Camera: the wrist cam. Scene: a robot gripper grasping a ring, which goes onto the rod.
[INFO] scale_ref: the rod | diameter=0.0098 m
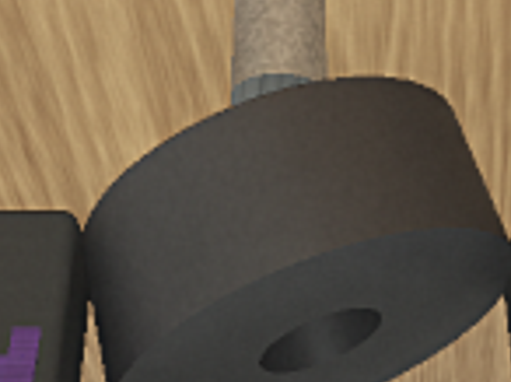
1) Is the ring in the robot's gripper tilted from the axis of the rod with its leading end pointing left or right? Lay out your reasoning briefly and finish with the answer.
Leading end at (274, 187)
10 mm back along its center line: (307, 295)
If it were straight, that would be at (273, 299)
The difference has a component of 34.3 px right
At about 11.2 px/mm, that's 34.3 / 11.2 = 3.1 mm
Its tail end leans asin(3.1 / 10) = 18° that way, so its leading end points left
=> left
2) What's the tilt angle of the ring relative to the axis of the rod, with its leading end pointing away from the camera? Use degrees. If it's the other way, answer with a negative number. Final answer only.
-1
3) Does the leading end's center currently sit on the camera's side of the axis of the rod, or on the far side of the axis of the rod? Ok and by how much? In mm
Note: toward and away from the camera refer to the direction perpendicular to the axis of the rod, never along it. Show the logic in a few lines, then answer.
Leading end at (274, 187), rod at (278, 98)
Gap along the axis ≈ 8.7 mm
Pushed straight on, it lands at (275, 101)
Its miss has a component of 2.6 px away from the camera
Scale that way ≈ 5.18 px/mm
Offset = 2.6 / 5.18 = 0.5 mm
=> far side, 0.5 mm
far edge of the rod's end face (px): (278, 123)
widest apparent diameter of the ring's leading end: 397 px
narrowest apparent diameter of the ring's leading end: 168 px
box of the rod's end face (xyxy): [230, 72, 327, 123]
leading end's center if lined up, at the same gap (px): (277, 185)
